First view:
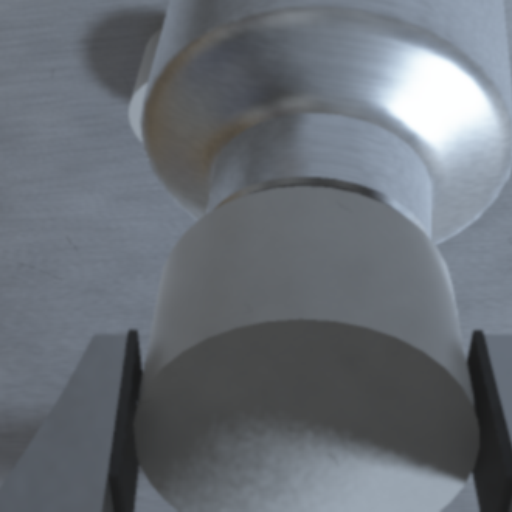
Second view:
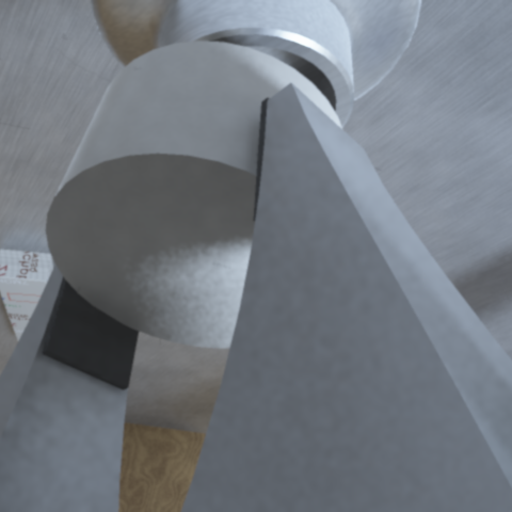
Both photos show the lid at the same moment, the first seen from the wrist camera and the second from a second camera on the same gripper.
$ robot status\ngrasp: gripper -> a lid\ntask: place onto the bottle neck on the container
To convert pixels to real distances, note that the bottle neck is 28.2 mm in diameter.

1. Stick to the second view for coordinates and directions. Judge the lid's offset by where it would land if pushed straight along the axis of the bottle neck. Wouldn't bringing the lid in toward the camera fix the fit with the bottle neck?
No
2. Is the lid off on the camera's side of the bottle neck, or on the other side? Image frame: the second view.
the camera's side
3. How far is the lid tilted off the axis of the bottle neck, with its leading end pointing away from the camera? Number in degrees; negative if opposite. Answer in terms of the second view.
+13
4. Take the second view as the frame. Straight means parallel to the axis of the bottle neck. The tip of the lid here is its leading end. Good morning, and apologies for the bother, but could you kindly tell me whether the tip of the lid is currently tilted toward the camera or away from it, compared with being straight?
Away
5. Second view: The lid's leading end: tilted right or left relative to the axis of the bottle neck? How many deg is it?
8° right
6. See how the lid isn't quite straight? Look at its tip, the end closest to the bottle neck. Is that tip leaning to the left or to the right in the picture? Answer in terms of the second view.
Right
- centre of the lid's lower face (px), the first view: (304, 303)
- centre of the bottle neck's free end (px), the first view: (315, 255)
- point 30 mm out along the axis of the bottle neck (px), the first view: (294, 494)
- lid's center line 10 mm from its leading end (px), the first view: (304, 369)
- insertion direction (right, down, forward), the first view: [0.11, -0.73, 0.67]
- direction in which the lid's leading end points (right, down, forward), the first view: [0.04, -0.54, 0.84]
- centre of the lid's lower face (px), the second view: (222, 152)
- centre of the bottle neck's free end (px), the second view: (255, 106)
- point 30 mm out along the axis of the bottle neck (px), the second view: (252, 299)
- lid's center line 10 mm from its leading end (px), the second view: (208, 205)
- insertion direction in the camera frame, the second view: [-0.01, -0.88, 0.47]
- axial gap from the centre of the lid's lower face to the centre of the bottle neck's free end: 10 mm
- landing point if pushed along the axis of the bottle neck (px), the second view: (225, 90)
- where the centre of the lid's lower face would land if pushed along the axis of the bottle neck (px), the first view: (311, 229)
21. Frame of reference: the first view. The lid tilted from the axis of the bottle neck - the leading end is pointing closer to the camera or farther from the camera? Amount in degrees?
14° farther
